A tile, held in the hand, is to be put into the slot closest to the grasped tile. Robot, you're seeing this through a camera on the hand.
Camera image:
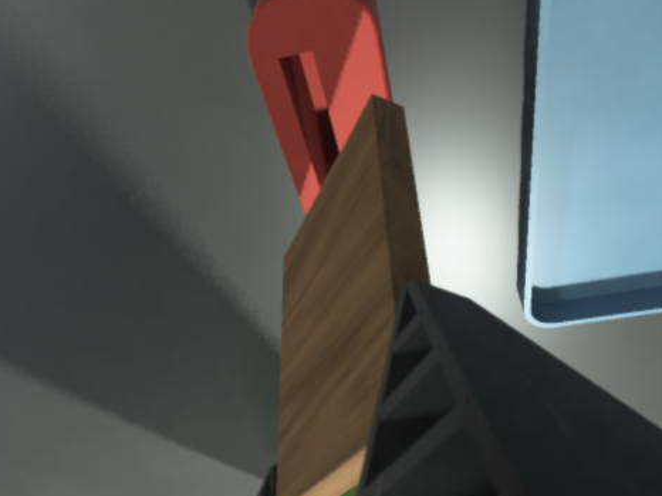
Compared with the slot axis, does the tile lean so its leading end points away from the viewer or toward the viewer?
toward
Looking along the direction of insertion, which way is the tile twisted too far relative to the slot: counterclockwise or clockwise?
clockwise
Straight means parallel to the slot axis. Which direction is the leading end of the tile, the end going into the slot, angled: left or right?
left
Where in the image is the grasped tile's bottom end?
[334, 192]
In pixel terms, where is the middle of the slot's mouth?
[327, 163]
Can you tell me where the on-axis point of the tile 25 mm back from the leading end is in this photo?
[338, 280]
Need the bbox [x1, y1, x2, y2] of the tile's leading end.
[283, 92, 403, 262]
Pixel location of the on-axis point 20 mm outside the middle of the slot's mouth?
[325, 213]
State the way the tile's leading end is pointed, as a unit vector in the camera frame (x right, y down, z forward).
[-0.06, -0.85, 0.52]
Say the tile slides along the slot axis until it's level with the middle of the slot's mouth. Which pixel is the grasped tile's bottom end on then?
[335, 162]
